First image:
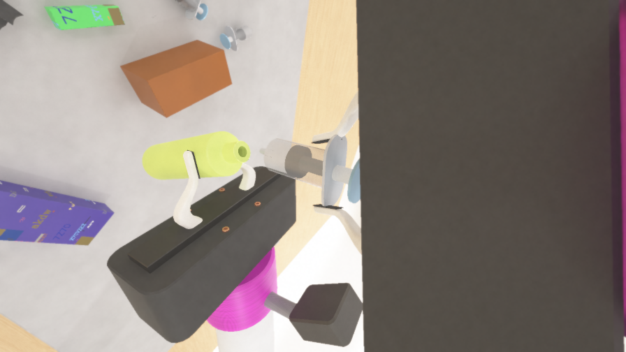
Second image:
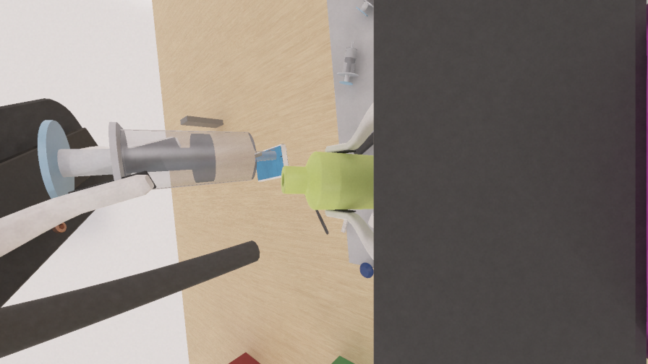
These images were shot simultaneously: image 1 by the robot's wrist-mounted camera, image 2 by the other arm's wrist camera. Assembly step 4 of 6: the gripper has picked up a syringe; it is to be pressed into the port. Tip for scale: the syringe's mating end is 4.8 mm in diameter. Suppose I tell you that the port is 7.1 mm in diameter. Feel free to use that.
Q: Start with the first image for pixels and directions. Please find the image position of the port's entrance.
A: (242, 151)
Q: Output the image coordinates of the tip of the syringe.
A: (261, 150)
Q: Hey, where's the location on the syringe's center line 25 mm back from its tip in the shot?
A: (291, 159)
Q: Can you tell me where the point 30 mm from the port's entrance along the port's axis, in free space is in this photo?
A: (279, 146)
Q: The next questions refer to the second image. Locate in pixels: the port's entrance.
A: (283, 179)
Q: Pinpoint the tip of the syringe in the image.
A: (274, 155)
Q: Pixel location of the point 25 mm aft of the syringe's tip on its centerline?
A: (218, 157)
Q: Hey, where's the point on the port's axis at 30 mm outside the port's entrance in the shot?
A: (216, 177)
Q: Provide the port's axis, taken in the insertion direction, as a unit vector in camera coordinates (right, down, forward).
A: [0.94, 0.03, 0.33]
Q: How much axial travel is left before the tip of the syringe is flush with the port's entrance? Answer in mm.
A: 4.8 mm
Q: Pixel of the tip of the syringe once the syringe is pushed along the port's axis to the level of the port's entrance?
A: (285, 156)
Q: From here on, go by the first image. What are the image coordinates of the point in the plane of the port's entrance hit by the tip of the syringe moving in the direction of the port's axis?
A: (256, 151)
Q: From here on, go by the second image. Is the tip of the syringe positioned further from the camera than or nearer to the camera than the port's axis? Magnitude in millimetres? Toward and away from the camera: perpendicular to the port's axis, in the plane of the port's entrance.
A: 3.3 mm nearer
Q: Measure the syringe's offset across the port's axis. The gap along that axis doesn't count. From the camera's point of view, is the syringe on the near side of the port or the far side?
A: The near side.
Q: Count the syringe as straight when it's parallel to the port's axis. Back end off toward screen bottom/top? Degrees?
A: Toward screen bottom, 6°
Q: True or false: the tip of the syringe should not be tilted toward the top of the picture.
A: True
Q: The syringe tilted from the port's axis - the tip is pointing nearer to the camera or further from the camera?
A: Further
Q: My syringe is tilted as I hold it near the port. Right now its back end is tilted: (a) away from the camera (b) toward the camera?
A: b
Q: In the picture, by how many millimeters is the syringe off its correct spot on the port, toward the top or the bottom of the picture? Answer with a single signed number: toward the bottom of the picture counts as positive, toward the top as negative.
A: -11.5 mm
